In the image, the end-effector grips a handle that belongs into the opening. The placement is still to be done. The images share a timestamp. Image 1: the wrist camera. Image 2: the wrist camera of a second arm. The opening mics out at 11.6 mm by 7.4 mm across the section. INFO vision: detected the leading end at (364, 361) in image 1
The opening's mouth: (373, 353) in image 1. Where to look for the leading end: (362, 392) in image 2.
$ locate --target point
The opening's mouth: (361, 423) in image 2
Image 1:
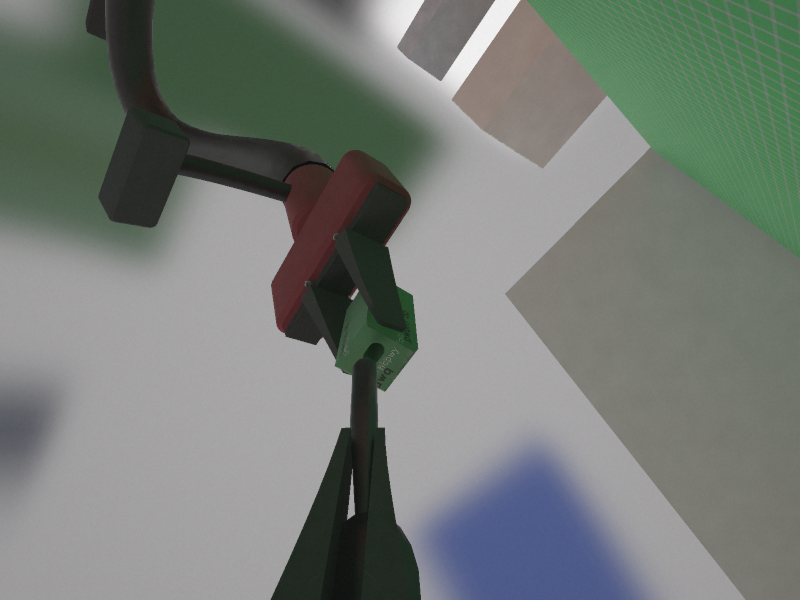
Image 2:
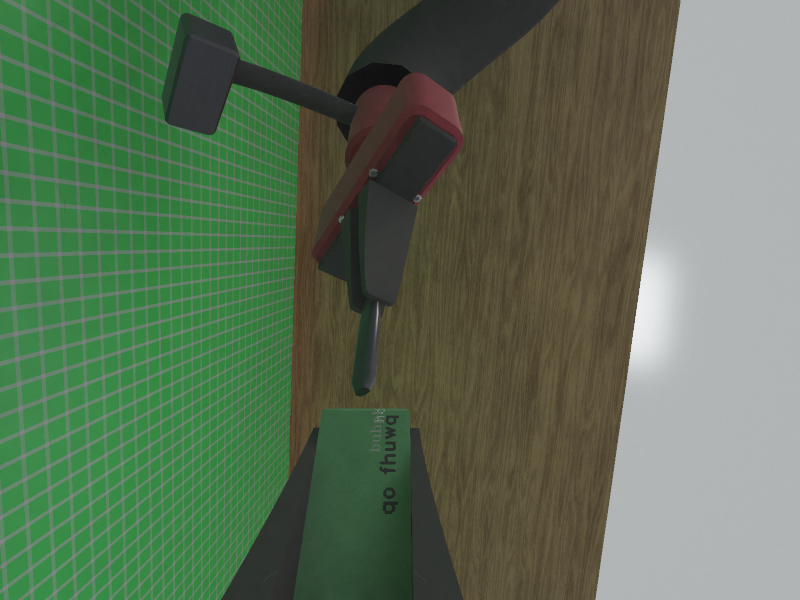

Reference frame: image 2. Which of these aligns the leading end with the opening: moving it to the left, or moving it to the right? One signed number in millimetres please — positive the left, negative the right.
-0.6
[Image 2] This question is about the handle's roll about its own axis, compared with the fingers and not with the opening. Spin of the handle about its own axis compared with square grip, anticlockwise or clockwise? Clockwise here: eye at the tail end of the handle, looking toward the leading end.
anticlockwise
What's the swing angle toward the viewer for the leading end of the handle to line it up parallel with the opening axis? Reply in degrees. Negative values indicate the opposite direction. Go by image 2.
-4
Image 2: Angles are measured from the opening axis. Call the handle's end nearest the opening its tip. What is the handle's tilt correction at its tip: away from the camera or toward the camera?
The tip needs 4° away from the camera.
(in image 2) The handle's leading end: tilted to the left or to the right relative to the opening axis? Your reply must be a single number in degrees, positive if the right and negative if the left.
-1
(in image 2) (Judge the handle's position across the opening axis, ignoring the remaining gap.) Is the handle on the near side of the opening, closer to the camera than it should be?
Yes
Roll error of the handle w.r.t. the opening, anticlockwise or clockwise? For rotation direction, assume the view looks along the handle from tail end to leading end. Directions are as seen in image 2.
clockwise
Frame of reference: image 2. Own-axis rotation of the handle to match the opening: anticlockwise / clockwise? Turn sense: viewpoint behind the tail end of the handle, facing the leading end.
anticlockwise
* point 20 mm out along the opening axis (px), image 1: (371, 380)
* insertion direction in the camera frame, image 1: [-0.02, -0.43, 0.90]
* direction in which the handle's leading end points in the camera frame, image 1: [-0.07, -0.47, 0.88]
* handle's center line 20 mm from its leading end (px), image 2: (366, 349)
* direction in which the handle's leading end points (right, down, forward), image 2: [-0.02, 0.66, -0.75]
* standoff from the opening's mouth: 9.7 mm
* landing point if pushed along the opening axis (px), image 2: (360, 416)
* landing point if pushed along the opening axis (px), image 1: (365, 348)
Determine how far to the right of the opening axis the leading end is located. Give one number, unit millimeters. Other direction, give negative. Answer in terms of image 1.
-3.7
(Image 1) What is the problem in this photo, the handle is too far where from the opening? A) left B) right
A
